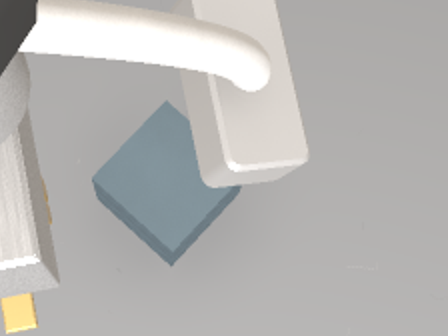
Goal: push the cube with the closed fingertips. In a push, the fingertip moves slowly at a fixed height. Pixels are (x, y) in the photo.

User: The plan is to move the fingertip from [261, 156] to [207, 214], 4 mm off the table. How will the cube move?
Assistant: It slides, and turns clockwise by about 40° (seen from above).
